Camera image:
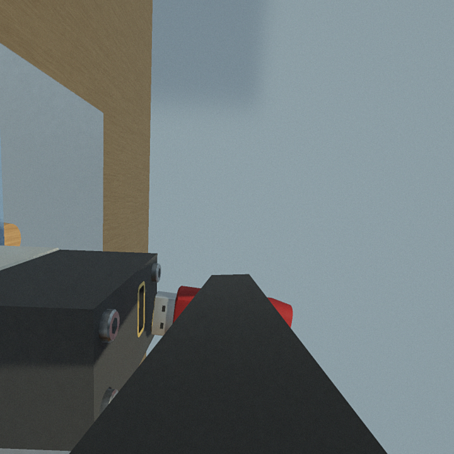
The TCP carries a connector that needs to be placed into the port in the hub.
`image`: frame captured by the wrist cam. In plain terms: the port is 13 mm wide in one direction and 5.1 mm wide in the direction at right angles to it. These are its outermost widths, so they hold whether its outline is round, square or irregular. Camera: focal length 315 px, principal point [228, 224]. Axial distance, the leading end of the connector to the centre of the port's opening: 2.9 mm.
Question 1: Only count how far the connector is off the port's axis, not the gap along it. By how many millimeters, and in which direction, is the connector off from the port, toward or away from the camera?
4.6 mm away from the camera

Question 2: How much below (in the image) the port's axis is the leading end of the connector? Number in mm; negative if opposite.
+0.9

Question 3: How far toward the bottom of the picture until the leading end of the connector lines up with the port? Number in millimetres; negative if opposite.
-0.9

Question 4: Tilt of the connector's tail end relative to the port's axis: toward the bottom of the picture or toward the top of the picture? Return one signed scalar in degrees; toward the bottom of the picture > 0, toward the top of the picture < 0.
+5

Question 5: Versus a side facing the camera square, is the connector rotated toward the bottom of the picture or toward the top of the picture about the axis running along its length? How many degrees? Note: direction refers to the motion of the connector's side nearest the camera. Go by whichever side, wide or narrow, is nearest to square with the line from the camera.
Down, 27 degrees

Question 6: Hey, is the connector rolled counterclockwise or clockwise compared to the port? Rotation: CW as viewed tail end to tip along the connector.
Counterclockwise
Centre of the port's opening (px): [141, 308]
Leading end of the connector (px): [154, 312]
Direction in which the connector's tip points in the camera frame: [-0.99, -0.14, -0.02]
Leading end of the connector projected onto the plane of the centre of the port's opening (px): [144, 312]
